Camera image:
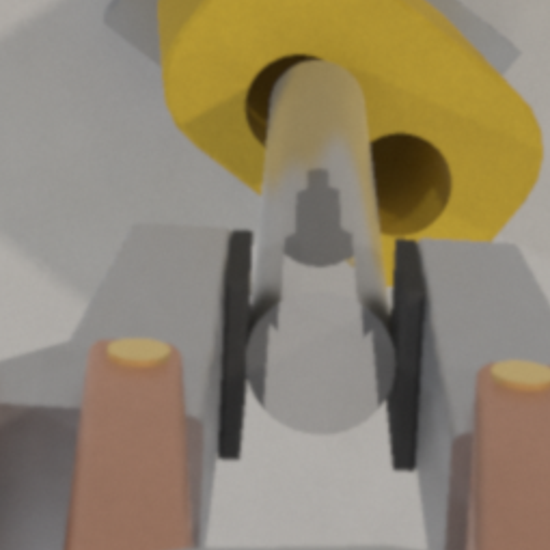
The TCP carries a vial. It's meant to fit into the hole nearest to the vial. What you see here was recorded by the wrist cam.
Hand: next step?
Tilt the vial's back end 5° to the right, pivoting on its tip. Shift the vial 2.4 mm to the left and 0.9 mm toward the bottom of the picture. Then guide it straight in.
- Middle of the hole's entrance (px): [298, 106]
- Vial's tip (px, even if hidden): [317, 104]
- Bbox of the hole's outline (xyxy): [244, 54, 351, 158]
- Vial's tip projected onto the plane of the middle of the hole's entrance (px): [315, 100]
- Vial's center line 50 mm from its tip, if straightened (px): [358, 196]
